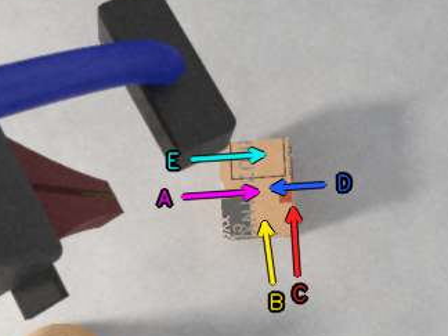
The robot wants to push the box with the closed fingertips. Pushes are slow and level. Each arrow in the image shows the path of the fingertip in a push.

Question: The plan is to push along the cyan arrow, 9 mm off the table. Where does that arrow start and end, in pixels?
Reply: From [192, 159] to [262, 154]

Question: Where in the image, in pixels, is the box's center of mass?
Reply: [259, 190]

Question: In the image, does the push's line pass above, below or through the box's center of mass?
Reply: Above it

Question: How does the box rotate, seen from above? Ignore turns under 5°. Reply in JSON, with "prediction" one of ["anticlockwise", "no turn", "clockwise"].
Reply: {"prediction": "clockwise"}
